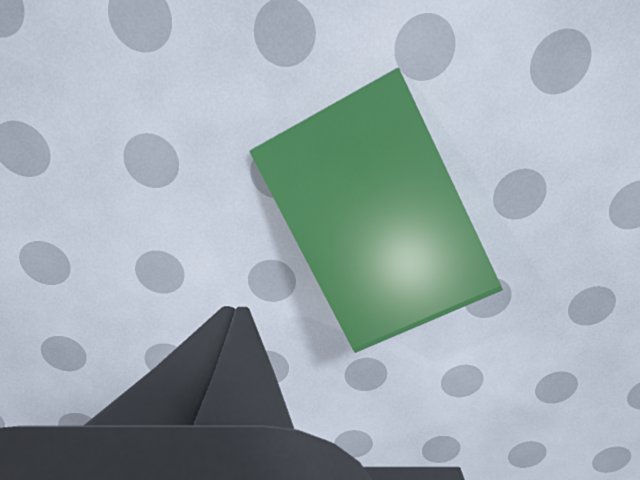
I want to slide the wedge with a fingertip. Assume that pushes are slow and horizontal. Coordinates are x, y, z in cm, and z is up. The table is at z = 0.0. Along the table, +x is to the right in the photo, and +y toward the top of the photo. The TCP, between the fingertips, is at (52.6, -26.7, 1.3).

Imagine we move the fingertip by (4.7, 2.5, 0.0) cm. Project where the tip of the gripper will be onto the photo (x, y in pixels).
(373, 250)

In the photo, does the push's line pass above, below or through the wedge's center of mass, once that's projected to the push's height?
Through it

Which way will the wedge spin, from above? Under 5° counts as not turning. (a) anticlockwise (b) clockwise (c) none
c

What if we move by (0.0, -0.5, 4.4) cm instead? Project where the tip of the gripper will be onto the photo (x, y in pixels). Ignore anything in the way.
(204, 431)

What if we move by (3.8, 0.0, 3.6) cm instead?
(352, 392)

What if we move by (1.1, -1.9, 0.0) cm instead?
(269, 360)

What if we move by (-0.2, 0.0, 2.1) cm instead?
(216, 354)
